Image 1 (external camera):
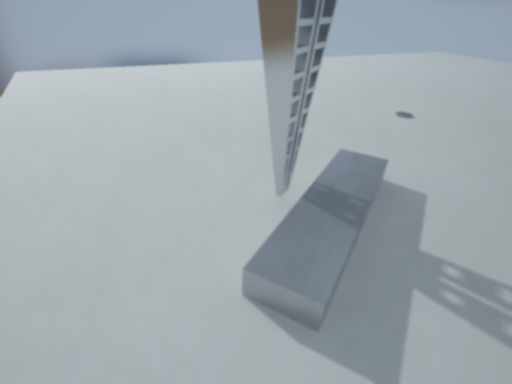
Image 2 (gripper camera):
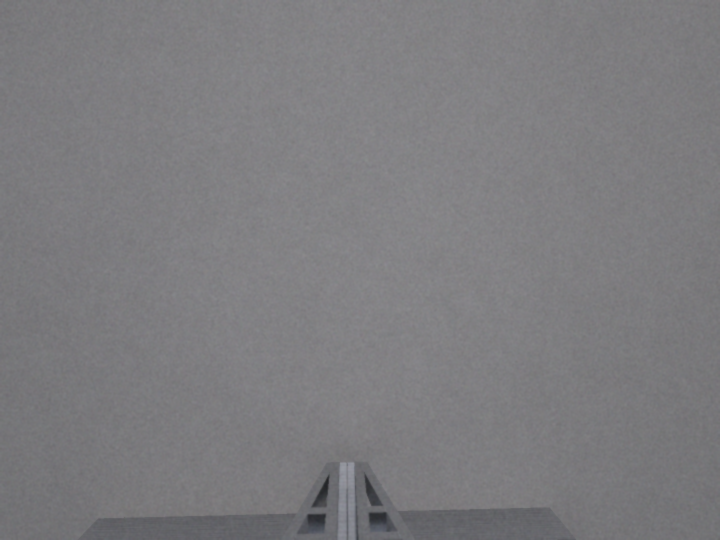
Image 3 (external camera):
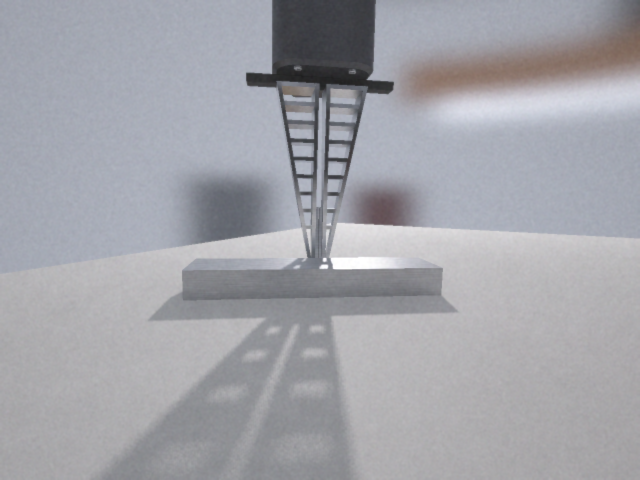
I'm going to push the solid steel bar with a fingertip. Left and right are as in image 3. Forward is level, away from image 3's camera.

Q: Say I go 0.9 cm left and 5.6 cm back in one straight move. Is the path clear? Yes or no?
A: No
